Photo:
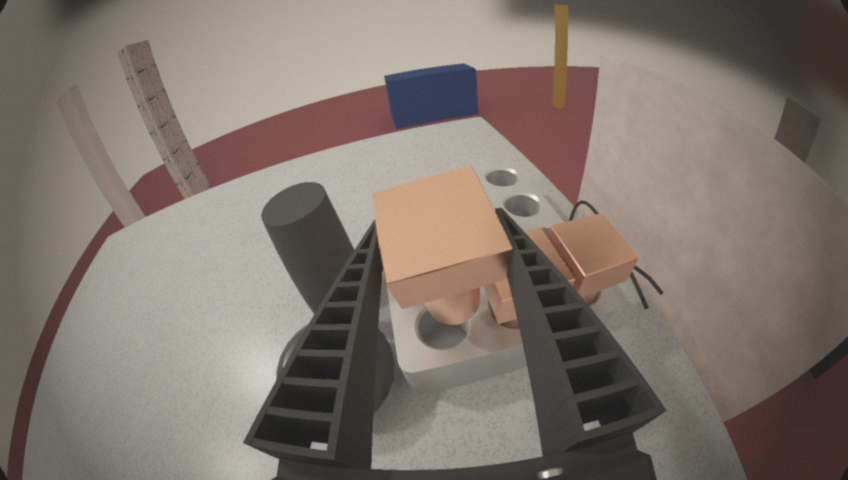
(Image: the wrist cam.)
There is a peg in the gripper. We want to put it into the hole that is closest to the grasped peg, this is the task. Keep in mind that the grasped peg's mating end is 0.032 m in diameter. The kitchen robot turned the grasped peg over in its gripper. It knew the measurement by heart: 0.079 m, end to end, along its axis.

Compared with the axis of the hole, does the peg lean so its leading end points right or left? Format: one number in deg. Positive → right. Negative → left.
4

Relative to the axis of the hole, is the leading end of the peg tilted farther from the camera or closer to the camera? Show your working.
Leading end at (453, 299)
50 mm back along its center line: (443, 256)
If it were straight, that would be at (447, 238)
The difference has a component of 15.8 px closer to the camera
At about 1.56 px/mm, that's 15.8 / 1.56 = 10.1 mm
Its rear end leans asin(10.1 / 50) = 12° that way, so its leading end points farther from the camera
Answer: farther
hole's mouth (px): (443, 324)
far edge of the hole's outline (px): (441, 303)
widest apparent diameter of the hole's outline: 52 px
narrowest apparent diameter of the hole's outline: 44 px
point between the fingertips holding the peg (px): (439, 223)
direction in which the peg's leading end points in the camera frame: [0.17, 0.55, 0.81]
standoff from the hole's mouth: 25.1 mm
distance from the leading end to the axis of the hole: 8.1 mm
